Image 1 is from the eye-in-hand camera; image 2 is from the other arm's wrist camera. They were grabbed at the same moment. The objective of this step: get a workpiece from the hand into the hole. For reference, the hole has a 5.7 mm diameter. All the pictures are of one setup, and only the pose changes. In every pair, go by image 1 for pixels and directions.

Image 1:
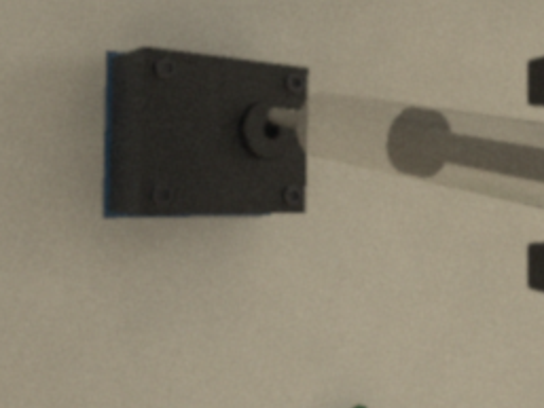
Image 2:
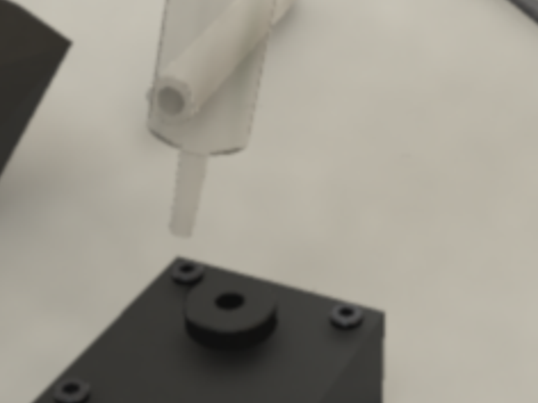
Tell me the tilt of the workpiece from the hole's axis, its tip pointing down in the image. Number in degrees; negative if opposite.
-11
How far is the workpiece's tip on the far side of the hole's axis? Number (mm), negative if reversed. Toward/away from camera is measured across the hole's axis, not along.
-10.3
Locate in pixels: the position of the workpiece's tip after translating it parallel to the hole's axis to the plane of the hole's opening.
(237, 120)

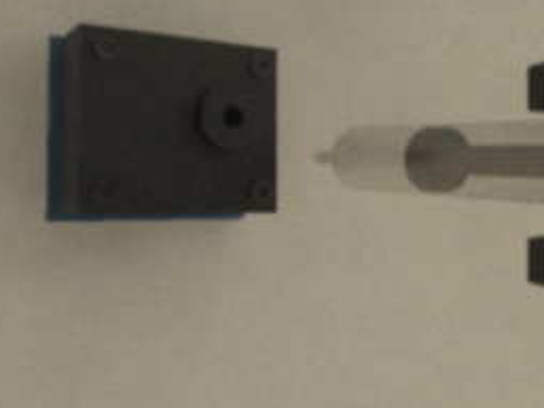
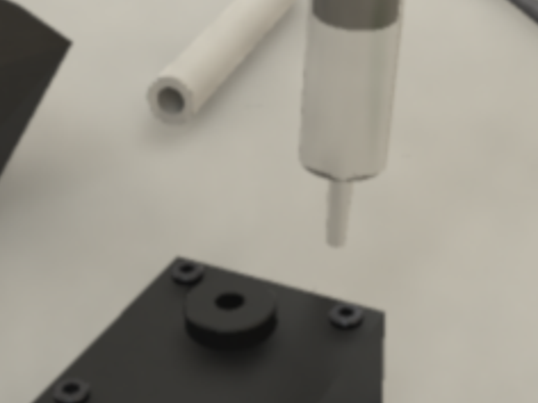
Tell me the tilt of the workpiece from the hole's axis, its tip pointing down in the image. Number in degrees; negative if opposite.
-4
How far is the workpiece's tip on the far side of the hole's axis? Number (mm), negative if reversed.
22.9
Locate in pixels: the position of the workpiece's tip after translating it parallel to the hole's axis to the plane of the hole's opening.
(319, 157)

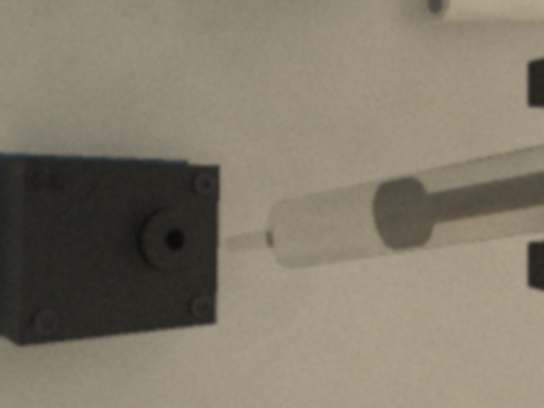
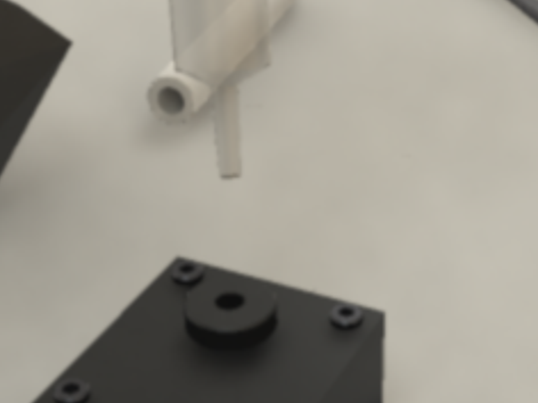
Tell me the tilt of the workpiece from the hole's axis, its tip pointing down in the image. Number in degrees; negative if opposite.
14
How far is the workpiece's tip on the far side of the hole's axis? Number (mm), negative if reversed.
3.4
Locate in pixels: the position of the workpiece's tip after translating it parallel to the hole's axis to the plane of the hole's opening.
(187, 238)

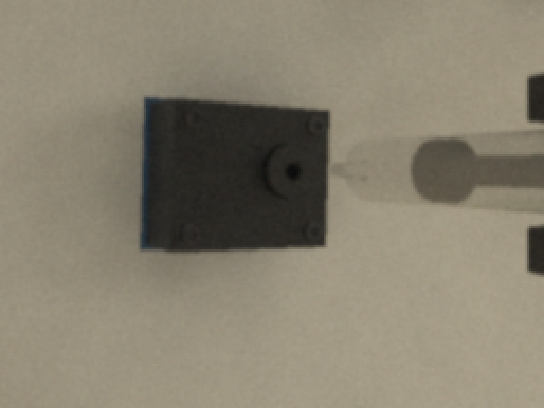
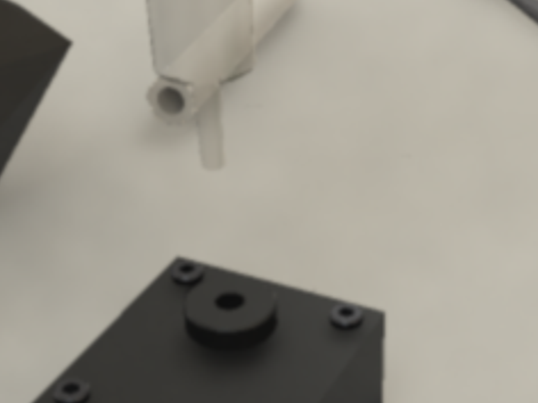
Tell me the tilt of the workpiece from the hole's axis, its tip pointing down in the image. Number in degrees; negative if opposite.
1
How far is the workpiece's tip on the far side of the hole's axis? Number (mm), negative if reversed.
-0.9
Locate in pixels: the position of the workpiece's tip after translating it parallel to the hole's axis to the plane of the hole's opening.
(290, 168)
